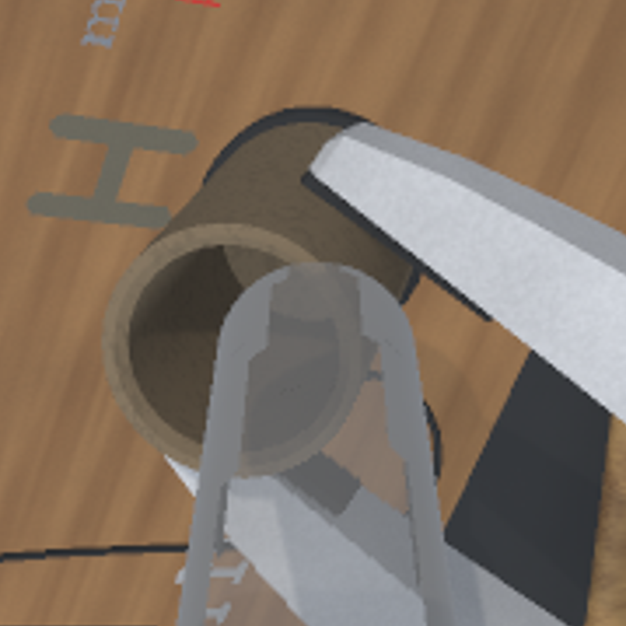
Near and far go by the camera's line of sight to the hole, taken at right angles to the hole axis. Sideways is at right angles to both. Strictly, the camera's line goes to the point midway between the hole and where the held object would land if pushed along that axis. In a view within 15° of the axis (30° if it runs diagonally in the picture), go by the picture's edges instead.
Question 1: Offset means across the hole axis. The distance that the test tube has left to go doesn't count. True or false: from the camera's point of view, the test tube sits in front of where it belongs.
True

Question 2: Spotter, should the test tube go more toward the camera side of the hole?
No

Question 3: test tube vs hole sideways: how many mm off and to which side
8.6 mm, right

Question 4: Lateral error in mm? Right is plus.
8.6 mm

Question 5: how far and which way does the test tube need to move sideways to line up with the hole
8.6 mm left

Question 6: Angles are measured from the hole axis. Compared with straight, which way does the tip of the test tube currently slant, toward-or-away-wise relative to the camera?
Away from the camera

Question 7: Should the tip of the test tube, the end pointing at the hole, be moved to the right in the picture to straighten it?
Yes

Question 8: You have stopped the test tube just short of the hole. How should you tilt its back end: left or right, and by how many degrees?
Left, 8°

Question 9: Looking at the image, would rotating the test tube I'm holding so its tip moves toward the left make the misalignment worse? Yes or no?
Yes
